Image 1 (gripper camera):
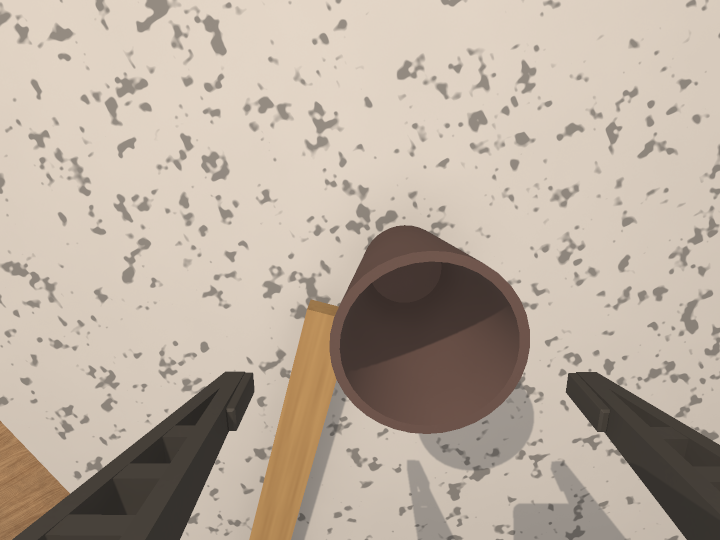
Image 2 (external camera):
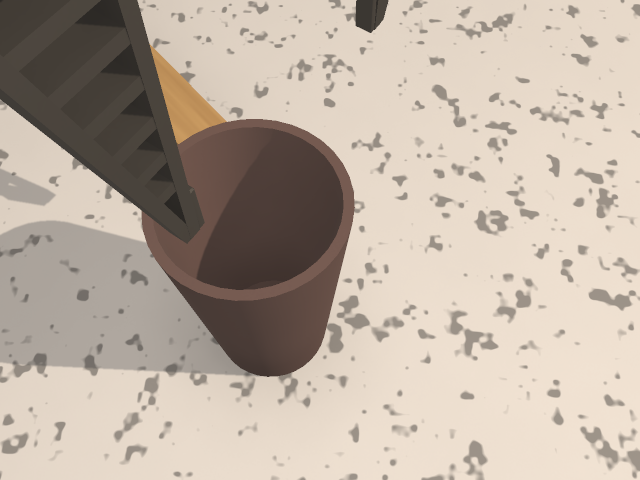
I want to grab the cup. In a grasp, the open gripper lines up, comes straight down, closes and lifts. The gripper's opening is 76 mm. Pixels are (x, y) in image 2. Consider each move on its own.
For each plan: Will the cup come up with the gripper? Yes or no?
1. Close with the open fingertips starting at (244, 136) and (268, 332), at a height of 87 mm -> Yes
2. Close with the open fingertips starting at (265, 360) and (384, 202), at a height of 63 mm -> No
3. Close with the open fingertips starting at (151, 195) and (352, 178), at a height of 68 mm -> No
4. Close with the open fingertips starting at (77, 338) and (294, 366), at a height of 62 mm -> No
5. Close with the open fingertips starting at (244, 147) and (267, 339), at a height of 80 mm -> Yes
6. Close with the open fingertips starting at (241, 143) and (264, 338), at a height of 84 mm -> Yes
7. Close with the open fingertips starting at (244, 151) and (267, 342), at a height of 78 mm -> Yes
